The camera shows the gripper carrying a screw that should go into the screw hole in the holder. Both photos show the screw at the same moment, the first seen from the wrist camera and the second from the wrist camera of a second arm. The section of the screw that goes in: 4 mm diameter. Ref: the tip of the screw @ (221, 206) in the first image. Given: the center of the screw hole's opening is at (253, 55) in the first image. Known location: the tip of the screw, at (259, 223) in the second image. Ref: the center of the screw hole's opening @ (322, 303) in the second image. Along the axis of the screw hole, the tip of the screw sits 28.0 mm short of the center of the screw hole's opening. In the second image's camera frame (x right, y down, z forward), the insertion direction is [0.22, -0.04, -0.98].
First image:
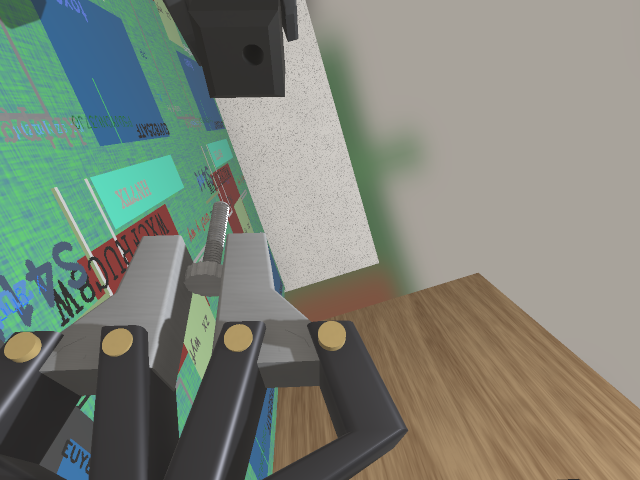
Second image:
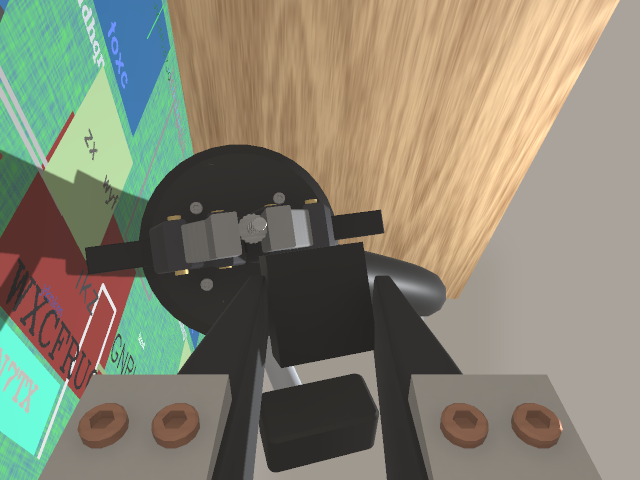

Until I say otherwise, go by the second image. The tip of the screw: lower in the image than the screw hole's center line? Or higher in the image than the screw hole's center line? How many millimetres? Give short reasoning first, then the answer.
Leading end at (259, 223), screw hole at (322, 303)
Gap along the axis ≈ 28.0 mm
Pushed straight in, it lands at (271, 214)
Its miss has a component of 89.2 px toward the top of the picture
Scale that way ≈ 4.37 px/mm
Offset = 89.2 / 4.37 = 20.4 mm
So: 20.4 mm higher
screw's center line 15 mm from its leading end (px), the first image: (212, 258)
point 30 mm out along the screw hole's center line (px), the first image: (243, 137)
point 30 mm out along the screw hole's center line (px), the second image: (299, 295)
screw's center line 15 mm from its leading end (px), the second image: (254, 227)
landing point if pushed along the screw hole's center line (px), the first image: (232, 130)
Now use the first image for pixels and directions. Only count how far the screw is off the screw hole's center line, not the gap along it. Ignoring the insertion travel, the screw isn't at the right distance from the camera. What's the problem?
It's too far from the camera.
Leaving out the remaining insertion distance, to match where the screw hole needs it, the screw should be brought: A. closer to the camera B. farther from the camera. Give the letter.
A
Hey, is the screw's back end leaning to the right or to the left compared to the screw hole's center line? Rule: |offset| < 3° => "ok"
ok
